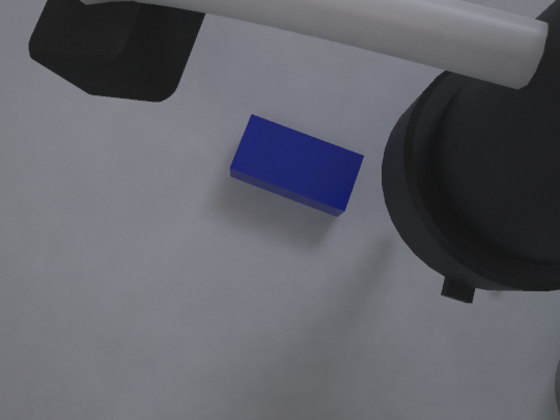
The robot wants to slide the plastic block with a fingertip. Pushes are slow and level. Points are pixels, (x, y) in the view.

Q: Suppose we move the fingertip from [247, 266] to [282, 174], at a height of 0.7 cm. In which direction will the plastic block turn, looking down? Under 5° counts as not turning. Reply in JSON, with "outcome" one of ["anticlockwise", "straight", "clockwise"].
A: {"outcome": "clockwise"}
